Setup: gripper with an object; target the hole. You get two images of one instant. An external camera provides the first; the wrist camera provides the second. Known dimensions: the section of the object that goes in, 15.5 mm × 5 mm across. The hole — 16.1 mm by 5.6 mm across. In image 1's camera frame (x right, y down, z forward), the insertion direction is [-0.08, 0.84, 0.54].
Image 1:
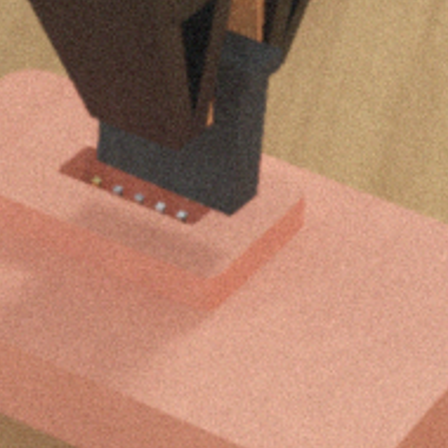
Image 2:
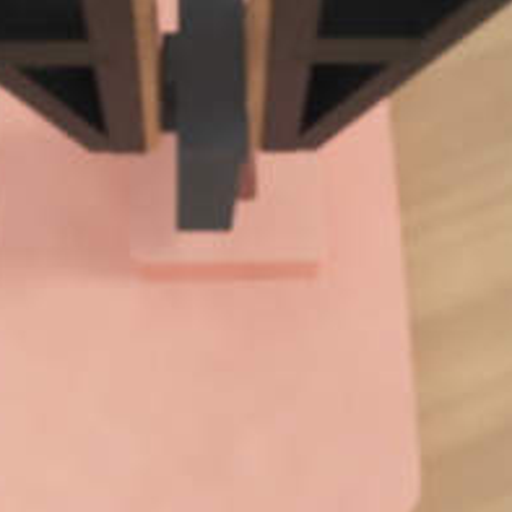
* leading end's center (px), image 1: (176, 179)
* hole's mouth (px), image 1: (139, 184)
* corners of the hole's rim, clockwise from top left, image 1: (54, 171), (87, 144), (224, 198), (192, 226)
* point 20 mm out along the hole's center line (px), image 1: (141, 8)
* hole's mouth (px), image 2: (225, 126)
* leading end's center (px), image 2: (203, 155)
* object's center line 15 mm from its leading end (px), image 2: (211, 62)
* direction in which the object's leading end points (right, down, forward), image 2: [-0.02, 0.43, 0.90]
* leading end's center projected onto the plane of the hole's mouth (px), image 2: (203, 178)
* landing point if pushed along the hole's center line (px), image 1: (175, 214)
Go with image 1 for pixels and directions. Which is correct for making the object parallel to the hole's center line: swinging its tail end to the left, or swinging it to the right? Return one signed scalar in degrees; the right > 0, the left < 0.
-2
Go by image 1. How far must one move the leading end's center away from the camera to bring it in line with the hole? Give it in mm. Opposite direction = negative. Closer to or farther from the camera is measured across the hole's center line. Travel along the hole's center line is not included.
5
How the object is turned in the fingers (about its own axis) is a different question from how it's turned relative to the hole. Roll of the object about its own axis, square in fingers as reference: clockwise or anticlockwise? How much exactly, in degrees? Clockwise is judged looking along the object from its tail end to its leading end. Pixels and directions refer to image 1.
0°
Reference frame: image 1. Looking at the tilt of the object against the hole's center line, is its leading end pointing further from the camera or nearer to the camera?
nearer
